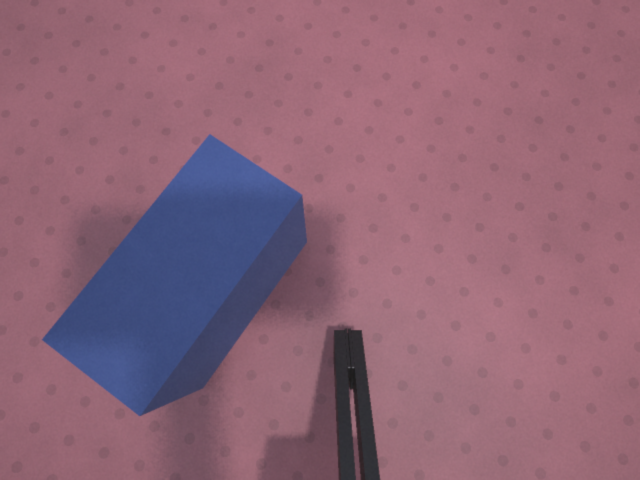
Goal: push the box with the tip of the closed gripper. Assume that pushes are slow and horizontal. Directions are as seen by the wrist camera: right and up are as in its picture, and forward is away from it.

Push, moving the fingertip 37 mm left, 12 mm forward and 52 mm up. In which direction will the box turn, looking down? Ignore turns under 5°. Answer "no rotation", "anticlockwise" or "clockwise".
anticlockwise
